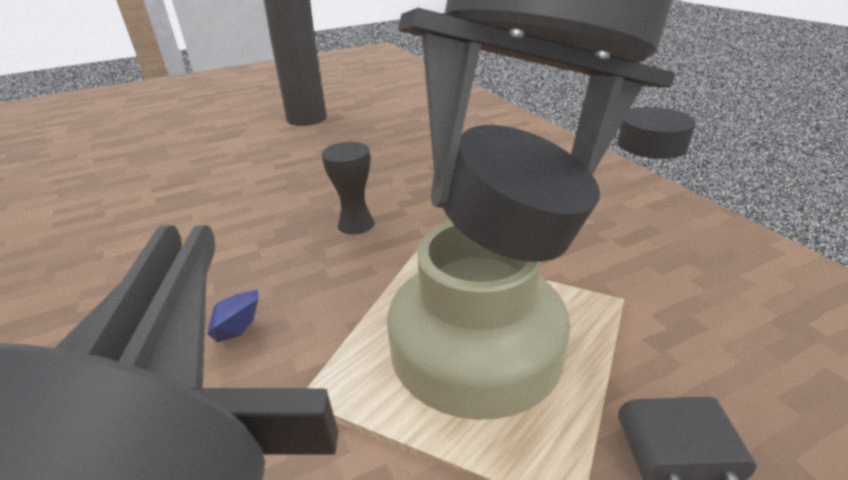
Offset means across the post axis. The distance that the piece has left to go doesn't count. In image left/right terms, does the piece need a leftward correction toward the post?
Yes
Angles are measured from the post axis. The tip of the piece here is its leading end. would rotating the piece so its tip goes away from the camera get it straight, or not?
no
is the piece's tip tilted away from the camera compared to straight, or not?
yes
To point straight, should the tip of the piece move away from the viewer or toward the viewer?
toward
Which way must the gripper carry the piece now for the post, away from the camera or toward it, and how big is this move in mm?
Toward the camera, 8 mm.
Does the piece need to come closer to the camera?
Yes.
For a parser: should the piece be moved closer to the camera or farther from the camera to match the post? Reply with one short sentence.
It should be moved closer to the camera.
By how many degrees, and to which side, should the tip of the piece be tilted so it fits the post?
19.4° to the right
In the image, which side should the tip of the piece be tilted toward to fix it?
Right
